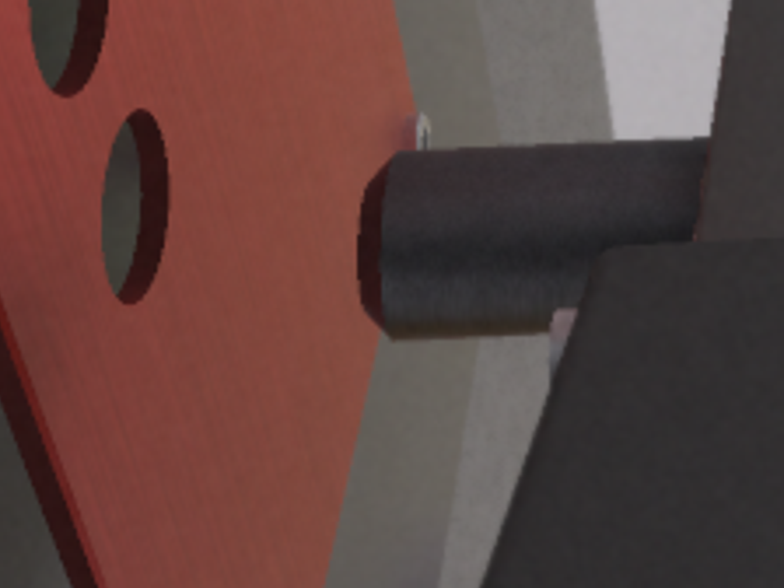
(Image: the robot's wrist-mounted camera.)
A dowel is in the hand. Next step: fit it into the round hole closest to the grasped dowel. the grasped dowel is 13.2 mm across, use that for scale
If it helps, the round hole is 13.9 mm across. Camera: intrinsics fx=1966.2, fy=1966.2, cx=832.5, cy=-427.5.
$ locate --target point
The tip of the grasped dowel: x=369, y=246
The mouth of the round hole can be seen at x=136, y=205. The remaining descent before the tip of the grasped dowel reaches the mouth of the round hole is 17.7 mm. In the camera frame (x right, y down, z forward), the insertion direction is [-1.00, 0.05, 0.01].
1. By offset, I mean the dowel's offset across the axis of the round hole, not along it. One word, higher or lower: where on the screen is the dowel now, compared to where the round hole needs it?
lower
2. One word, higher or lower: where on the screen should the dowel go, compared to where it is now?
higher
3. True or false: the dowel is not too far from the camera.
True
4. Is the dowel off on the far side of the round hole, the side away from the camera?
No
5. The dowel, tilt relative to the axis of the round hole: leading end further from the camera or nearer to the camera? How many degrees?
3.4° nearer
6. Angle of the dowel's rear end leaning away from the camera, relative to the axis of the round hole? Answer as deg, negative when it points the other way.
3.4
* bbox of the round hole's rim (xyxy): [100, 109, 169, 305]
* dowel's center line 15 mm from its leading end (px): x=576, y=236
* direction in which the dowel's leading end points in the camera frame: [-1.00, 0.03, -0.05]
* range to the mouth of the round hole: 16.1 cm
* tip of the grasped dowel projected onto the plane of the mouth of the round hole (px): x=126, y=258
